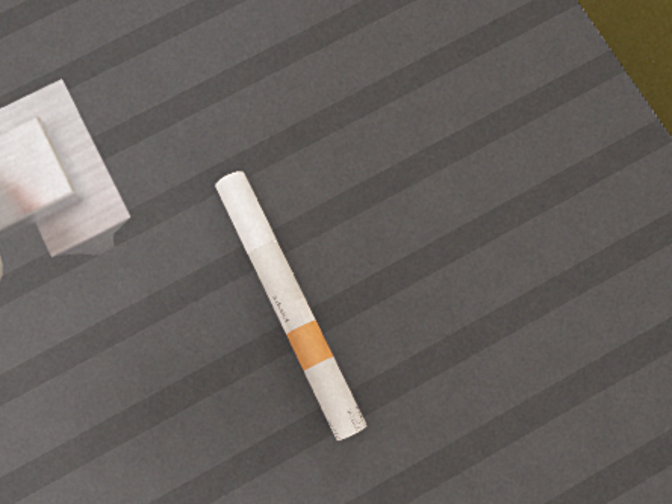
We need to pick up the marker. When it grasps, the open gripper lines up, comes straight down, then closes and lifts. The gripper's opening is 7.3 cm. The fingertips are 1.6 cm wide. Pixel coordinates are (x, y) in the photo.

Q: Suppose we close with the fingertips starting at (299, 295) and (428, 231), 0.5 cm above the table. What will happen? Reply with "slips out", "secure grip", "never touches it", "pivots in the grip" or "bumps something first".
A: bumps something first
